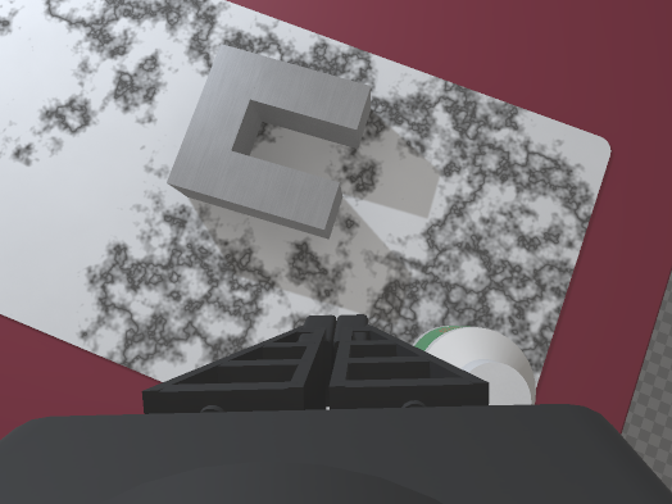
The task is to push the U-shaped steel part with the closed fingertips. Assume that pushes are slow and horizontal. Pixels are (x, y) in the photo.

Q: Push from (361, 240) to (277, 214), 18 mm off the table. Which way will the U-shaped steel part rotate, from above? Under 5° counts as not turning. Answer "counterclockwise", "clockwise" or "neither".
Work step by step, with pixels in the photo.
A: In the photo, it goes mostly left.
The center of mass is at (268, 141).
The push's line passes below the center of mass.
Pushing left, below the center of mass, turns it clockwise.
Answer: clockwise
